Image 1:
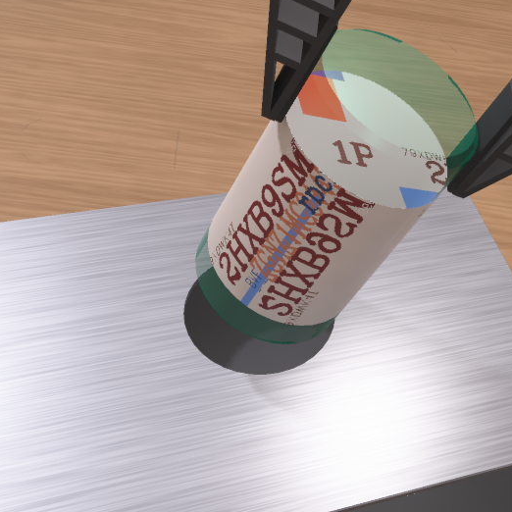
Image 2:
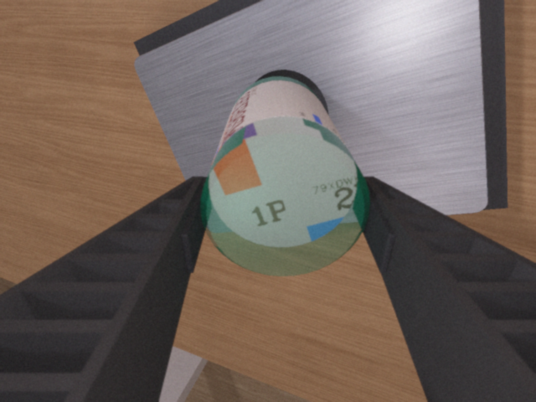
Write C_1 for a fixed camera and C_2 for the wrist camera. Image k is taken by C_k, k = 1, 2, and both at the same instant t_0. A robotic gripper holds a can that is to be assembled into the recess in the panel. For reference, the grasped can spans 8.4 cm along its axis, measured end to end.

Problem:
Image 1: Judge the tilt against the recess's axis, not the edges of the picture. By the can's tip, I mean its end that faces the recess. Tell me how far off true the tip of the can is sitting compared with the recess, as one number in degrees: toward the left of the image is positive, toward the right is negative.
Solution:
21°
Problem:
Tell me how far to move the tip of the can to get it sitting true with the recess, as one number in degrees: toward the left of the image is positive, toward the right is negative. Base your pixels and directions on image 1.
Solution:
-21°
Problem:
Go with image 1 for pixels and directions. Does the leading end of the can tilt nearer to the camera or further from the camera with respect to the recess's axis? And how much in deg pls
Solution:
further, 1 degree
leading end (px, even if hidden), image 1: (267, 280)
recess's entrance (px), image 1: (260, 310)
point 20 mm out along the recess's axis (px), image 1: (263, 270)
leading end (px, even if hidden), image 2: (277, 125)
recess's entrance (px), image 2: (284, 117)
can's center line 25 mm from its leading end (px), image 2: (278, 143)
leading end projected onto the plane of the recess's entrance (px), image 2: (286, 117)
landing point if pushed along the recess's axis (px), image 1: (265, 310)
